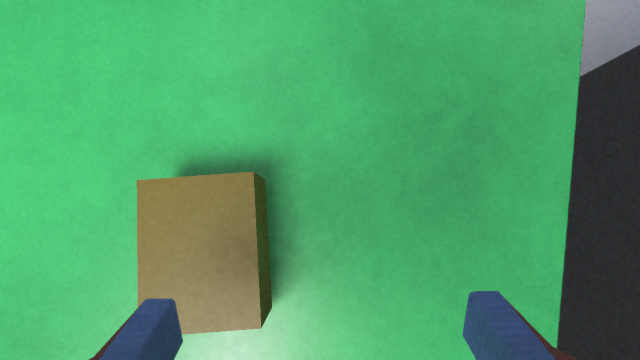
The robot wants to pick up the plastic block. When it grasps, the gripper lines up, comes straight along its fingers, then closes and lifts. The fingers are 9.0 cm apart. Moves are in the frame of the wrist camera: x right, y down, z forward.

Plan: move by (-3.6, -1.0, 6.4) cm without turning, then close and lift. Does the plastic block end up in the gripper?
No.

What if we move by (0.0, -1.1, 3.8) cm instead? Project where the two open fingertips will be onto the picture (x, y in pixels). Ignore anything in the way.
(219, 255) and (424, 251)

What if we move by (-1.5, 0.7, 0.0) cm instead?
(133, 342) and (418, 336)

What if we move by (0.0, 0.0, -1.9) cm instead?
(146, 354) and (499, 346)
